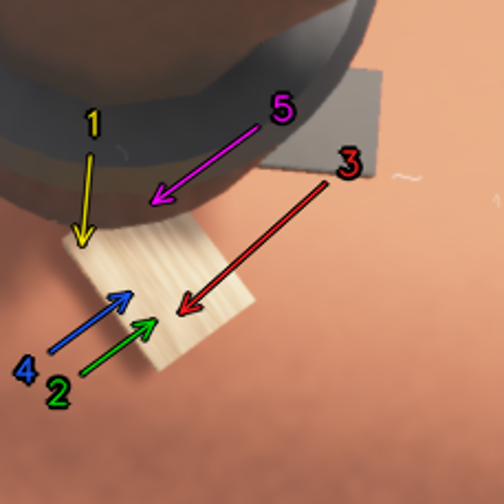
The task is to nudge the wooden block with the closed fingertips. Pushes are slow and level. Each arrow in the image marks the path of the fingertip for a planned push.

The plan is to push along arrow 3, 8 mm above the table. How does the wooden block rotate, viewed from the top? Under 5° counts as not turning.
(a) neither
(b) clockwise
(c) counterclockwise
b
